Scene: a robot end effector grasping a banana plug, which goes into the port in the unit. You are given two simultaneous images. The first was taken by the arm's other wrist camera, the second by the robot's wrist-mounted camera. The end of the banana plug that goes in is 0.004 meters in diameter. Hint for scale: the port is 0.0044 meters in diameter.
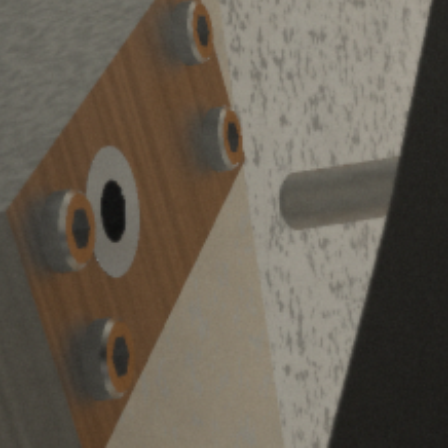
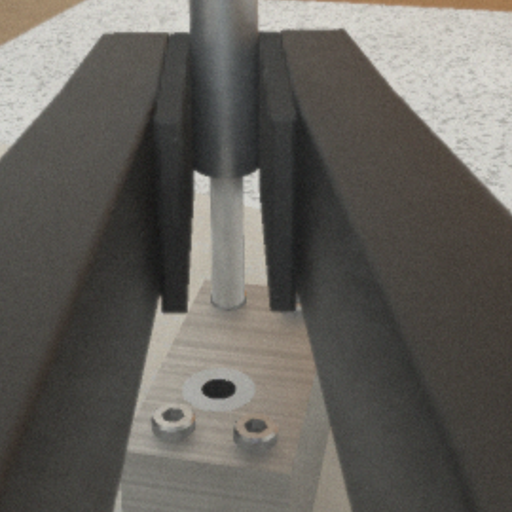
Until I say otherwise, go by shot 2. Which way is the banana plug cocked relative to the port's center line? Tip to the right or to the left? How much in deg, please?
0°
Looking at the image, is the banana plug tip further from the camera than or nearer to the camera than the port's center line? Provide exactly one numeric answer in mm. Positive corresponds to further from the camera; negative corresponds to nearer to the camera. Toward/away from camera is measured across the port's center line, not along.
-0.4
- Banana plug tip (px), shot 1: (285, 202)
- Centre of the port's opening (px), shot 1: (113, 211)
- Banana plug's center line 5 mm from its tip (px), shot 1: (353, 192)
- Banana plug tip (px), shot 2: (228, 302)
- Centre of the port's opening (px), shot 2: (218, 389)
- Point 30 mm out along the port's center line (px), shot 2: (214, 168)
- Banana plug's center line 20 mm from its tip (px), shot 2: (226, 149)
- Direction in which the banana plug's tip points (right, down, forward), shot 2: [0.02, 0.96, 0.28]
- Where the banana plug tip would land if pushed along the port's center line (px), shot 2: (230, 390)
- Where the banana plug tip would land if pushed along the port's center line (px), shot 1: (118, 228)
